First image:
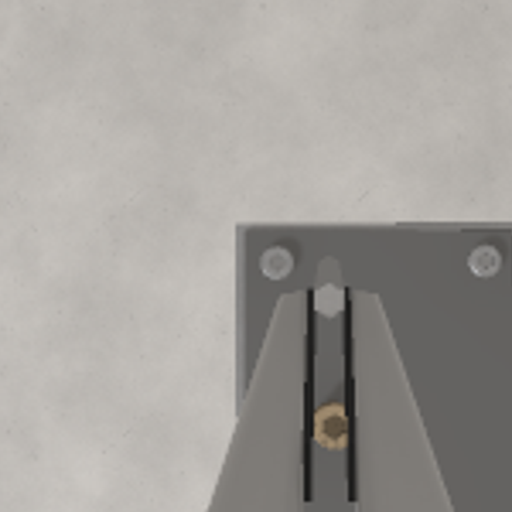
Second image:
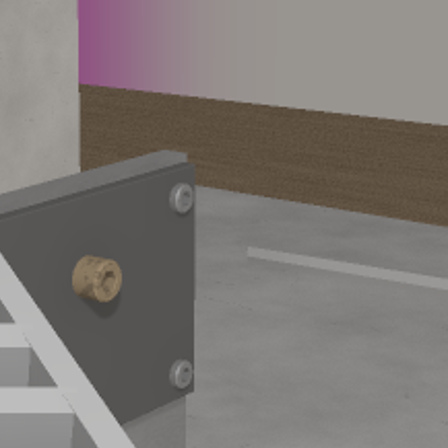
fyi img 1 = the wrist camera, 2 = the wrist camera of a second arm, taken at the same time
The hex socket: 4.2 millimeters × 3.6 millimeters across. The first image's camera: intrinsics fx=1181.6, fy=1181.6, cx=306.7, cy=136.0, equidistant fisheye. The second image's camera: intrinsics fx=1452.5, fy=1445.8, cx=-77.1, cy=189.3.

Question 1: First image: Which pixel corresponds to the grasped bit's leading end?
[328, 266]

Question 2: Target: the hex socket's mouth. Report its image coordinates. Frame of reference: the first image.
[334, 426]

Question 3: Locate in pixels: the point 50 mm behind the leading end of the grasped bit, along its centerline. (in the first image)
[329, 289]

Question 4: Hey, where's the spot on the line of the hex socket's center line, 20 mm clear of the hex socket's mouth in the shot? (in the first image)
[343, 438]

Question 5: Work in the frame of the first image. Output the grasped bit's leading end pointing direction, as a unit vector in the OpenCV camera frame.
[0.02, 0.06, 1.00]

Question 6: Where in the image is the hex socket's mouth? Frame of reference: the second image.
[109, 281]

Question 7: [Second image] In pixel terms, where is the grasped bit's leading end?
[250, 253]

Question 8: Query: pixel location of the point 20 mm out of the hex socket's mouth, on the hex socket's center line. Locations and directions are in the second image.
[204, 303]

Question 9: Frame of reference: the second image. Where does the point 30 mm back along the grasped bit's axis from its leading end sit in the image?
[395, 277]

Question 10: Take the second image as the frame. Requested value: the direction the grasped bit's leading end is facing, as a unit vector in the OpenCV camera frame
[-0.62, -0.10, 0.78]

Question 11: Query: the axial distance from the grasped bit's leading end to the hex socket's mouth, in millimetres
11.8 mm

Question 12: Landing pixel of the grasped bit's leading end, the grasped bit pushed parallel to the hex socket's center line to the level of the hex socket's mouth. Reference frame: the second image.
[196, 243]

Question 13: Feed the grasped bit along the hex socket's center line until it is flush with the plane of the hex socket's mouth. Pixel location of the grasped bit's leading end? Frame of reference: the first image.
[324, 270]

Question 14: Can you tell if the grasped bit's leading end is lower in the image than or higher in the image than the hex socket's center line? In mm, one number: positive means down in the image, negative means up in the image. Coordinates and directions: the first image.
-25.7

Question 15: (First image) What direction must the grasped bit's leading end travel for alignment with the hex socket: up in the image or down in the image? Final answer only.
Down

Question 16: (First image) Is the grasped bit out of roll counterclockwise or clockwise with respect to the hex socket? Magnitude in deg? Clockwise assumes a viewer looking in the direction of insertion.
Can't tell exactly from this view: somewhere between 24° clockwise and 12° counterclockwise. I'd look again from closer, or from another side.

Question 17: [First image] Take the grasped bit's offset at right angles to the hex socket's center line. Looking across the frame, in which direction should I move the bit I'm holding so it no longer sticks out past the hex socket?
To the right.

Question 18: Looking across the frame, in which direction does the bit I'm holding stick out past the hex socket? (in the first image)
To the left.

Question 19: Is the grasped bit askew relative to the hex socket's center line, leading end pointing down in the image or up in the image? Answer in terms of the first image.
Up

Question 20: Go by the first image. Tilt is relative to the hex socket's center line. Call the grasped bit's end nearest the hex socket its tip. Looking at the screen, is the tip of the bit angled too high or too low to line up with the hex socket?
Too high

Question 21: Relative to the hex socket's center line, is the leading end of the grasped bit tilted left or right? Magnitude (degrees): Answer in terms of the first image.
Right, 3°

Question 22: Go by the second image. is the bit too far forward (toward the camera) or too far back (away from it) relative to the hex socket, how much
too far back, 23.6 mm

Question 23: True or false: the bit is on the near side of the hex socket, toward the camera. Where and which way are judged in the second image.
False
